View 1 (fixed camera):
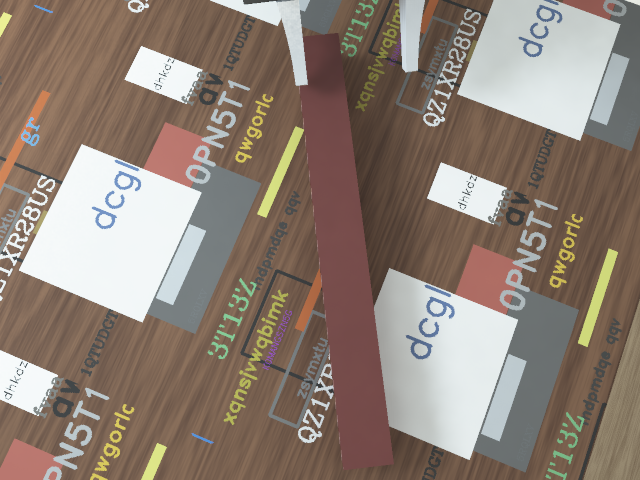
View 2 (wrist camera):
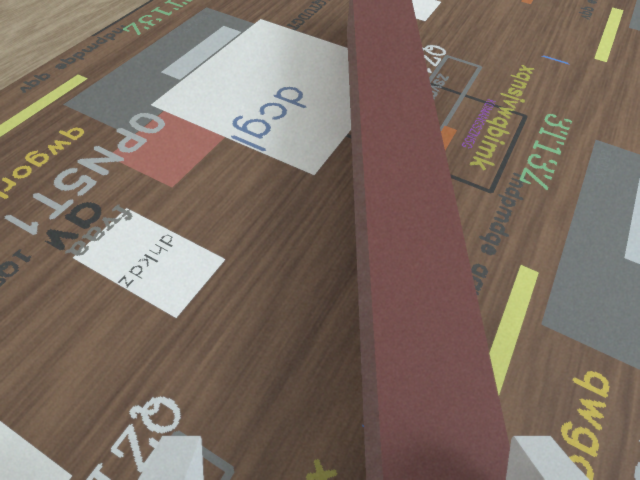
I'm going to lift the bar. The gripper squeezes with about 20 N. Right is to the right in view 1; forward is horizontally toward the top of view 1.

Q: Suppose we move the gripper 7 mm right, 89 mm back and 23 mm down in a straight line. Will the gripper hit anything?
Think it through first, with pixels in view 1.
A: Path of the gripper's tip: [355, 76] to [366, 231]
Height above the table: 37 mm to 14 mm
After 19 mm, a finger hits the bar at [302, 112].
Answer: Yes
